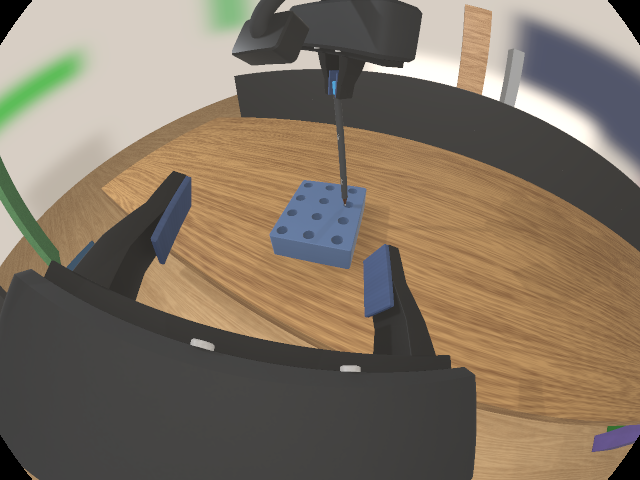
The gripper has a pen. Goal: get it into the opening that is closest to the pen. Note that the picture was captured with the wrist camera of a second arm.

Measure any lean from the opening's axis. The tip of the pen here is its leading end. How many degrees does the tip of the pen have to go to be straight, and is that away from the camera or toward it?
5°, away from the camera
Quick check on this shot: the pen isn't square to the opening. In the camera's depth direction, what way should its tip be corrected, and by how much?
Away from the camera, 5°
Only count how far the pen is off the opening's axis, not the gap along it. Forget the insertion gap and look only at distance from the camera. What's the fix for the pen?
Move it away from the camera.
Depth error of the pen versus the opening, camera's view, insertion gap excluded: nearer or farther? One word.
nearer
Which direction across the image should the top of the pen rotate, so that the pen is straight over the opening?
Right
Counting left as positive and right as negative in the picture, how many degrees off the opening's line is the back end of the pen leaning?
5°
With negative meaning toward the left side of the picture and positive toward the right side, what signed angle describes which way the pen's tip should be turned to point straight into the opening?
-5°
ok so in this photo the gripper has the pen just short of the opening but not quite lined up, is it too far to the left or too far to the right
too far to the left
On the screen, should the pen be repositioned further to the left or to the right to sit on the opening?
It should be repositioned further to the right.
